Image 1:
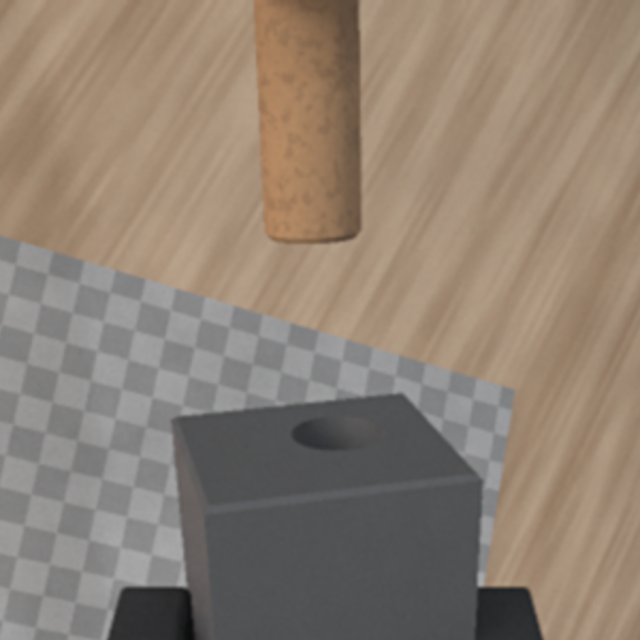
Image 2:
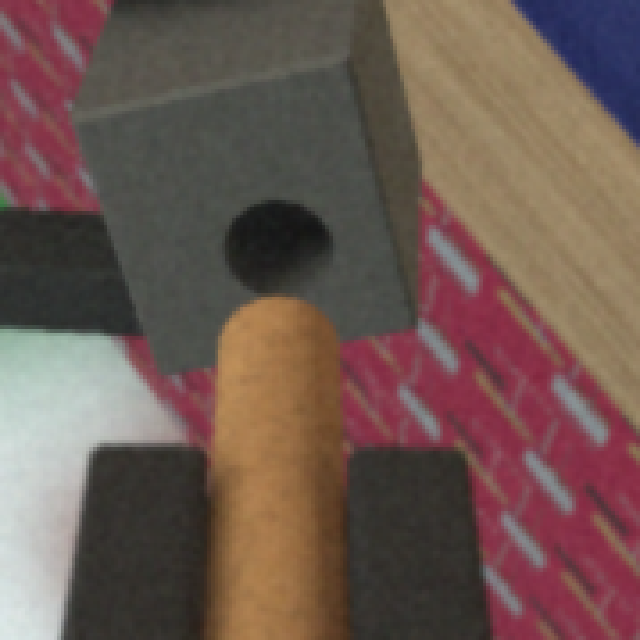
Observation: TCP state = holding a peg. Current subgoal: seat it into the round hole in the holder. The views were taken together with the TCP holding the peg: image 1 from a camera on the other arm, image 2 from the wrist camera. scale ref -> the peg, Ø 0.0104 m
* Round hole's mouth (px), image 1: (337, 432)
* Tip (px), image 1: (313, 237)
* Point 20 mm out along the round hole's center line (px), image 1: (334, 255)
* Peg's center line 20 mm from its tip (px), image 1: (307, 25)
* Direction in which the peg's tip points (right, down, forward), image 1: [0.03, 0.90, 0.44]
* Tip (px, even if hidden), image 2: (279, 345)
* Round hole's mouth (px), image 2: (278, 250)
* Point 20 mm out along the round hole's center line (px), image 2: (263, 358)
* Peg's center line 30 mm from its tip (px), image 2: (277, 556)
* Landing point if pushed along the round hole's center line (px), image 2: (294, 229)
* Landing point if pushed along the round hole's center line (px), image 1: (317, 428)
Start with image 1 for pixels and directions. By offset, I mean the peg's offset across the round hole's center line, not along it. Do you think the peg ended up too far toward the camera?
No
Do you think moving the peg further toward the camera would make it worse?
No
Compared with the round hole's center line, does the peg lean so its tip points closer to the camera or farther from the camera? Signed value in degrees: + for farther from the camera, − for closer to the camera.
-4
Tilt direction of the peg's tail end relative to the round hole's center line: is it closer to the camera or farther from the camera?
Farther
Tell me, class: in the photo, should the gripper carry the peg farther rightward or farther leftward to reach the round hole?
It should carry it farther rightward.
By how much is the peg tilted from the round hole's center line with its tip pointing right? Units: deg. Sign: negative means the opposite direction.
0
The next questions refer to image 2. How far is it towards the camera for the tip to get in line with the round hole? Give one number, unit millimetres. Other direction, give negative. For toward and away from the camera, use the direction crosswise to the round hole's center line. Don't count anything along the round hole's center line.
-2
